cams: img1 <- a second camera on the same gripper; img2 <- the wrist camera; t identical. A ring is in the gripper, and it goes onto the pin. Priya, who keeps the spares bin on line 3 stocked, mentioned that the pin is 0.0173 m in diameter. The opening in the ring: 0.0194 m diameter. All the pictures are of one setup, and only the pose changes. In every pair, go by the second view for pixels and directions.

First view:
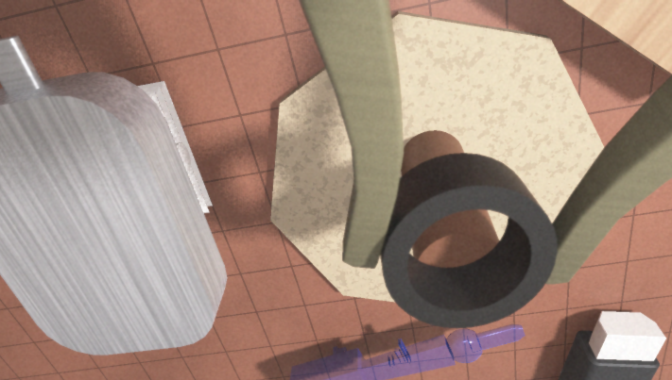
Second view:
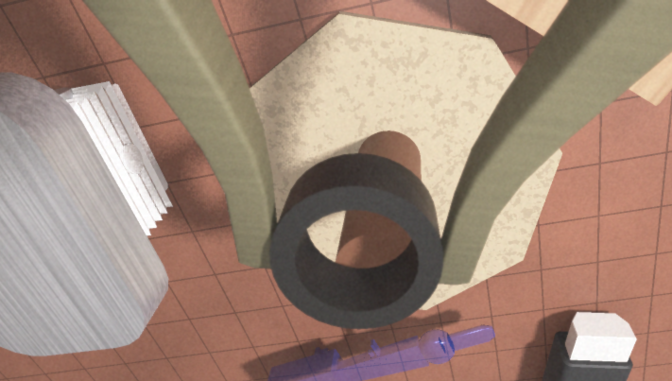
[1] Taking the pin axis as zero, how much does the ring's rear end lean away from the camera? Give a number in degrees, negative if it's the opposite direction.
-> -3
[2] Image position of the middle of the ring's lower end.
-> (360, 223)
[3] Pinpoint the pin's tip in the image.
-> (379, 270)
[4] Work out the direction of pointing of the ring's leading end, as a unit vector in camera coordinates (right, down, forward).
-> [-0.01, -0.52, 0.85]
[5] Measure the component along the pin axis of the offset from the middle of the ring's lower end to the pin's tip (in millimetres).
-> 1.0 mm

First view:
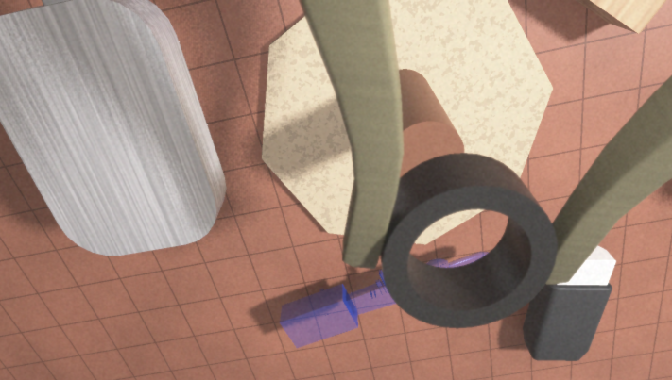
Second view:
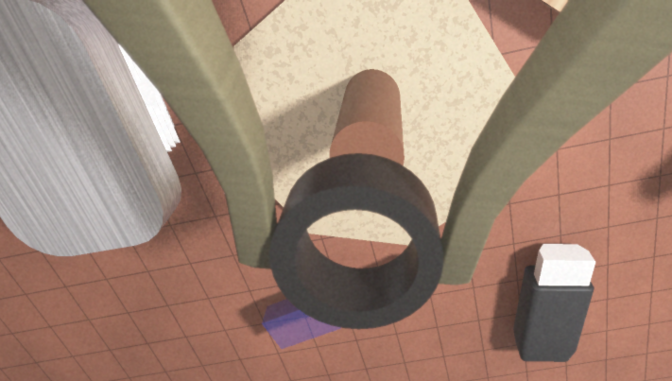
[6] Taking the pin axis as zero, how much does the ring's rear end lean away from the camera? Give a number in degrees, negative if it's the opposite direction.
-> 0
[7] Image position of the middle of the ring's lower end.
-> (360, 223)
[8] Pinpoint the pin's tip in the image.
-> (366, 157)
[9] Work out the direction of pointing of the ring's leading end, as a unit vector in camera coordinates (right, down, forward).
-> [-0.01, -0.52, 0.85]
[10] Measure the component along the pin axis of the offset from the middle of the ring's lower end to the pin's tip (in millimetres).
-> 29.9 mm

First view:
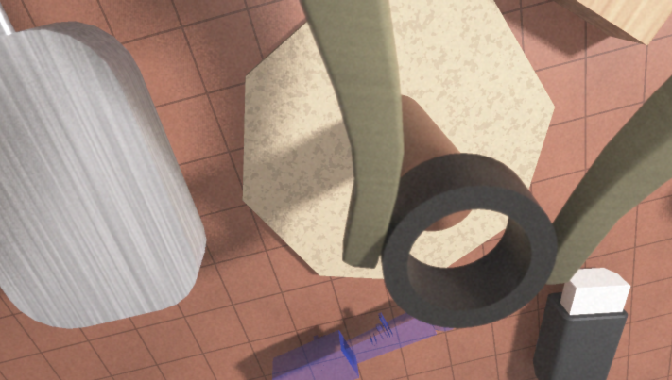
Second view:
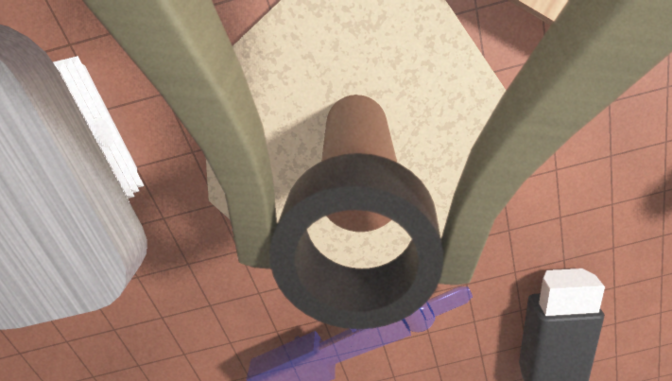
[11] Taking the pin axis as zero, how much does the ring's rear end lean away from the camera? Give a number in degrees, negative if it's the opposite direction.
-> 3
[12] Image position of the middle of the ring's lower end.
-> (360, 223)
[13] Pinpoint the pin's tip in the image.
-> (361, 194)
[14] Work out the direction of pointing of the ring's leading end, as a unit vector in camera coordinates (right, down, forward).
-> [-0.01, -0.52, 0.85]
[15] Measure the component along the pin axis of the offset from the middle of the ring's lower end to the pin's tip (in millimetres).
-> 12.7 mm

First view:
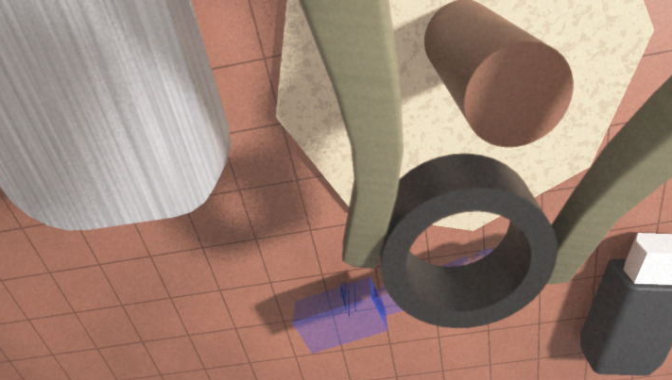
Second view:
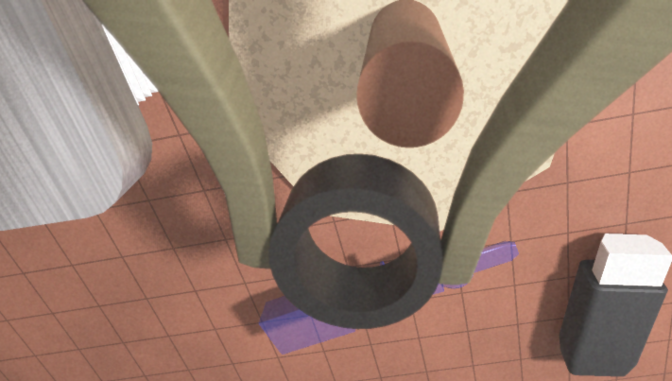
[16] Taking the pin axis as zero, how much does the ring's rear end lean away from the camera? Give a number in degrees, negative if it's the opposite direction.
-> 1
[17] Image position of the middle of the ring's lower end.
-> (361, 223)
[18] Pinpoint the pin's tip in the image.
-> (410, 97)
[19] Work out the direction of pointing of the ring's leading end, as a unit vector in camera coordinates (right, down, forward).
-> [0.02, -0.54, 0.84]
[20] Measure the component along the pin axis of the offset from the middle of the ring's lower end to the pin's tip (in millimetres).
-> 3.5 mm

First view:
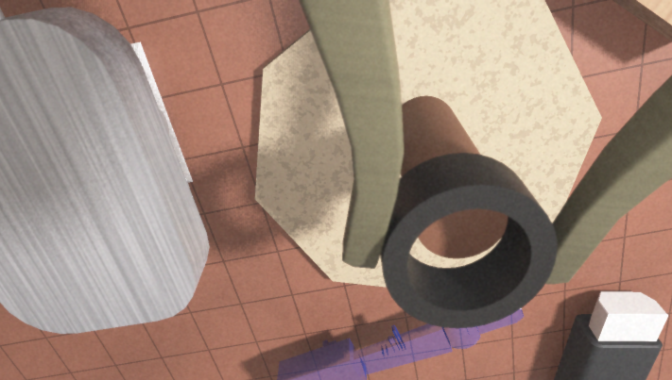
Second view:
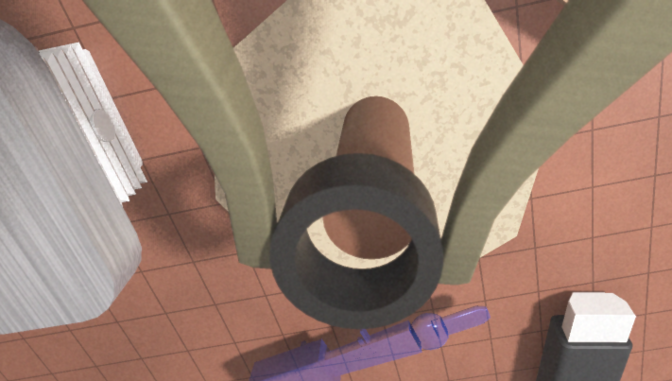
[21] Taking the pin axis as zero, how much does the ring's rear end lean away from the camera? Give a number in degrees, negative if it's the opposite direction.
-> 0
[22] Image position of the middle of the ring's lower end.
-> (360, 224)
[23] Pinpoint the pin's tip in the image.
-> (370, 219)
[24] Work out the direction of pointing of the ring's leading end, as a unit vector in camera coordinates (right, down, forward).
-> [-0.01, -0.52, 0.86]
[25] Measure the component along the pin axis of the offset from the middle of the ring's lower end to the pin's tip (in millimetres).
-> 0.7 mm
